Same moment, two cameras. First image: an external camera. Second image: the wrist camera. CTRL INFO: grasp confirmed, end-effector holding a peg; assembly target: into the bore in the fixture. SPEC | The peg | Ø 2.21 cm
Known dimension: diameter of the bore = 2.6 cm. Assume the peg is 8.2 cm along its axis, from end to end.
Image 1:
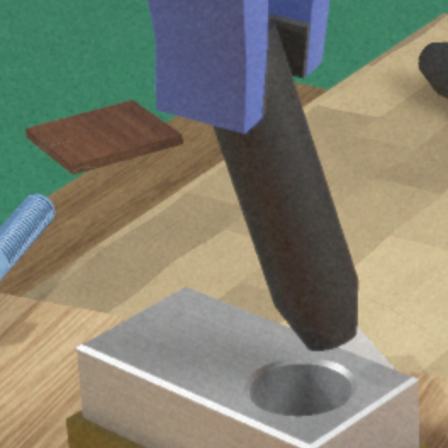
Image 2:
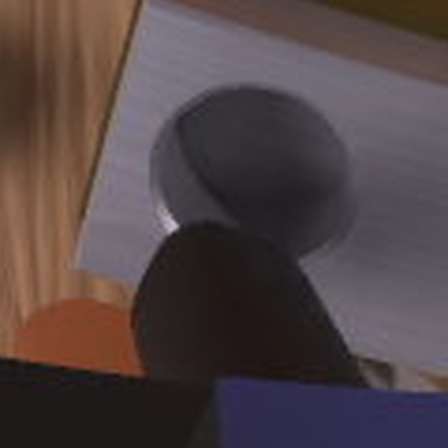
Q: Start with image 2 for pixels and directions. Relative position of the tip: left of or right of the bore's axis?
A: Left
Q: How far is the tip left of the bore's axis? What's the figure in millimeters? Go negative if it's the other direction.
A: 3.2
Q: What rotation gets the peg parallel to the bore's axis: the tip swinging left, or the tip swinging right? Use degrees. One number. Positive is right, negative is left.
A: 16
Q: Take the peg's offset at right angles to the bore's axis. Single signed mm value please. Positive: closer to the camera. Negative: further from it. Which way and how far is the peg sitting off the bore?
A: -9.0
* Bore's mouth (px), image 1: (300, 386)
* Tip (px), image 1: (331, 338)
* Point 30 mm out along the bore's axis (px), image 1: (296, 281)
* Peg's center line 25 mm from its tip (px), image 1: (302, 249)
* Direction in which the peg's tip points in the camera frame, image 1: [0.31, 0.90, 0.31]
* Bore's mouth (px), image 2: (254, 182)
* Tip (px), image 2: (204, 268)
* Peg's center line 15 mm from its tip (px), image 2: (226, 322)
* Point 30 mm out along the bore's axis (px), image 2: (228, 283)
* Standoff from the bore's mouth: 10.8 mm
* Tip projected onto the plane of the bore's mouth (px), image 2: (214, 233)
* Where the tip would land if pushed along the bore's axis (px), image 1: (333, 375)
